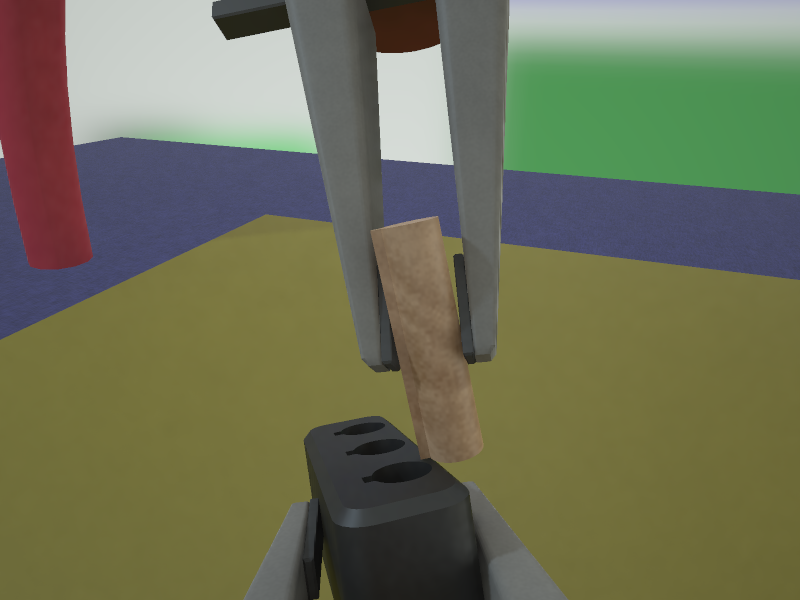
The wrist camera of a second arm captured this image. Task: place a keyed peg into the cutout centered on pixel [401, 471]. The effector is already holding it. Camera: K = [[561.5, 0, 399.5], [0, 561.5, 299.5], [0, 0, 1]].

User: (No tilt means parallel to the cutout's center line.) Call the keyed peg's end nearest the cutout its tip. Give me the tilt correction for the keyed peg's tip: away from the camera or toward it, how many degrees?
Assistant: Toward the camera, 9°
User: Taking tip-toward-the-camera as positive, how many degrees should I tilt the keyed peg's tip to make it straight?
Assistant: 9 degrees
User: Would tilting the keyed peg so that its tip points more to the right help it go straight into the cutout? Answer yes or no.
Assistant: no
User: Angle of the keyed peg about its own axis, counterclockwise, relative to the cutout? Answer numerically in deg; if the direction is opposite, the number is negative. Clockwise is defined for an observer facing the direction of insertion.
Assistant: -15
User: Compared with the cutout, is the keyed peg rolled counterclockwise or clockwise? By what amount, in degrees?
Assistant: 15 deg clockwise
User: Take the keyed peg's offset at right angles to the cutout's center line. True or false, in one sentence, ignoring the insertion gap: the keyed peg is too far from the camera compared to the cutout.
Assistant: True, it is too far from the camera.
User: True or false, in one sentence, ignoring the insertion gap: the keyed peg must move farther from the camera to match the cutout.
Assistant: False, it must not move farther from the camera.
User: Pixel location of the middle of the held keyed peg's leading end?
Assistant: [456, 448]
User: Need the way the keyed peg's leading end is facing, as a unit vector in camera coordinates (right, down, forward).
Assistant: [0.21, 0.96, 0.18]
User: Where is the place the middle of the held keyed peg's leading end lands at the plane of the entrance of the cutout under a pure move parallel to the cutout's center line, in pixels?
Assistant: [456, 454]
